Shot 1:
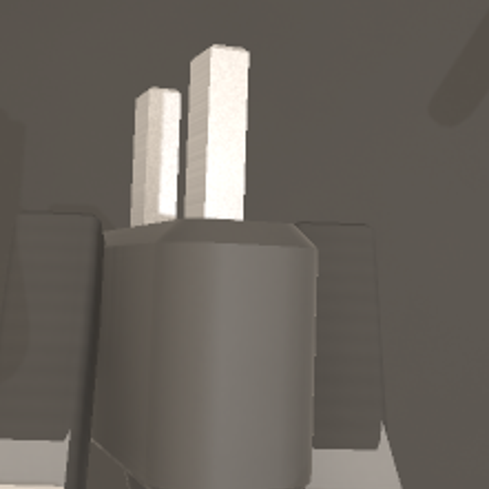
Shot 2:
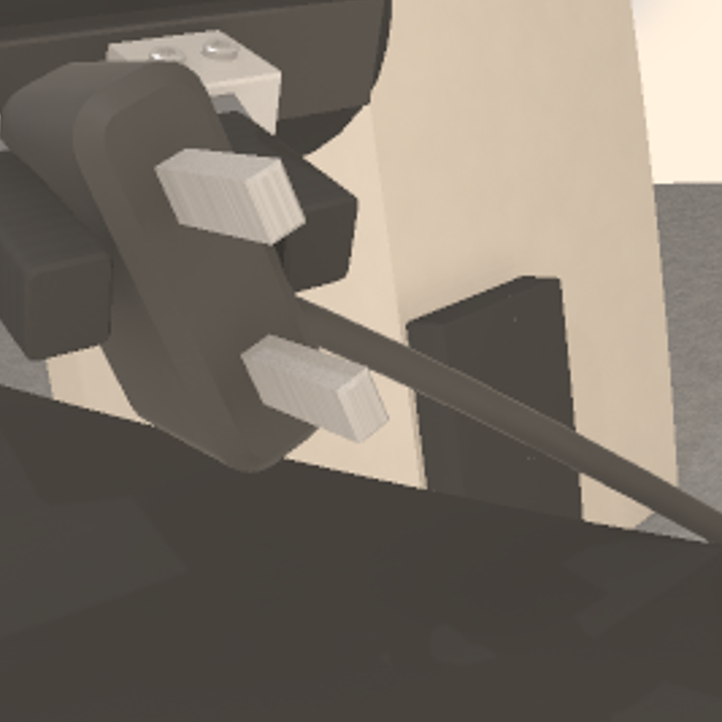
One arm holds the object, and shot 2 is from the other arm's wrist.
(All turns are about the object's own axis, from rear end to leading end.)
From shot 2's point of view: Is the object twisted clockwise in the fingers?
no
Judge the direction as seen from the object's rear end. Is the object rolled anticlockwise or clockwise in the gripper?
clockwise
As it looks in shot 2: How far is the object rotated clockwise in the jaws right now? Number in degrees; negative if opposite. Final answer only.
-19
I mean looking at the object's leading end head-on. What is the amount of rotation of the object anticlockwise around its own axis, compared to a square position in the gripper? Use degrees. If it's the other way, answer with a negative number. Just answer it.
19
